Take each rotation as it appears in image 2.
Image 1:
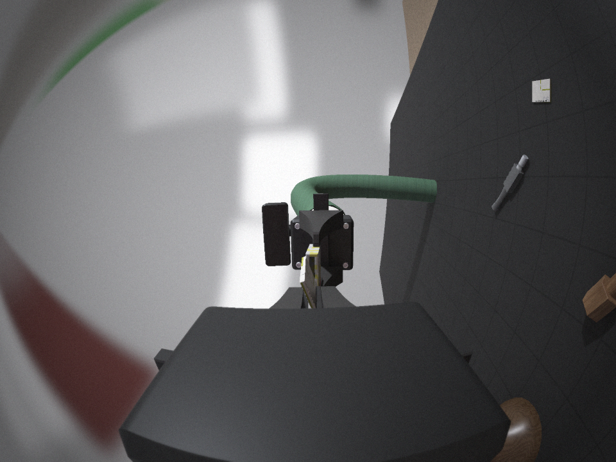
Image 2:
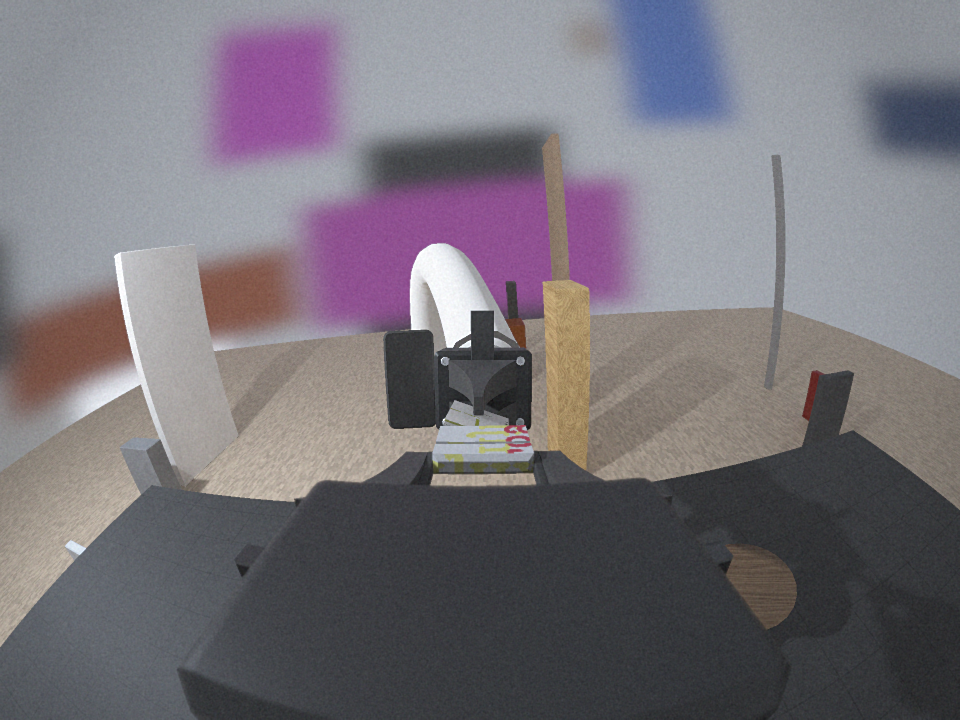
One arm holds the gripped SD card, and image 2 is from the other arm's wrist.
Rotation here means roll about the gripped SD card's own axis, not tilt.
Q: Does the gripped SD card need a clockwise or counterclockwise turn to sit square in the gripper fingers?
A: counterclockwise
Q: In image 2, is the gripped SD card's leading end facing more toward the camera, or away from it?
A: toward
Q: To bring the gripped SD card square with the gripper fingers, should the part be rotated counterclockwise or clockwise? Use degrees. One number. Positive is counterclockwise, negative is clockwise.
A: 19
